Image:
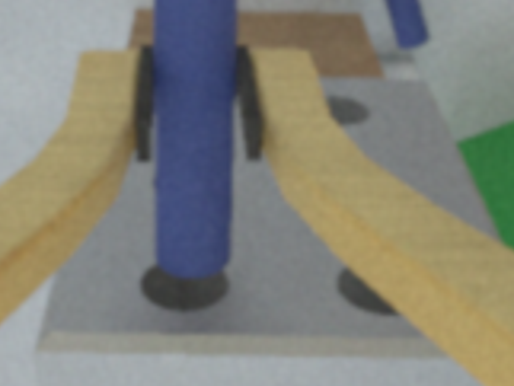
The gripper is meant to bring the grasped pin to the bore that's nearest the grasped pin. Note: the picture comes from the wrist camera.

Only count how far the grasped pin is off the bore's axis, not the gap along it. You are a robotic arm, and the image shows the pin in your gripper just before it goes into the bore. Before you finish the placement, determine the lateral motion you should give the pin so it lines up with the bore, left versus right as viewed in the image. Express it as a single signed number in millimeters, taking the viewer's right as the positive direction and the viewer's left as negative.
-1.0 mm

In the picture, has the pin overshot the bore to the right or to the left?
It has overshot to the right.

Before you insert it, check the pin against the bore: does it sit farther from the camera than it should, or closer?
Farther

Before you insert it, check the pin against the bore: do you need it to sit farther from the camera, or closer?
Closer

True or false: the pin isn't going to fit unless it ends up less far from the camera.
True

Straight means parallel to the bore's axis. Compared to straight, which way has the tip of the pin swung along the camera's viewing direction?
Away from the camera

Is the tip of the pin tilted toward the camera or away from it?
away
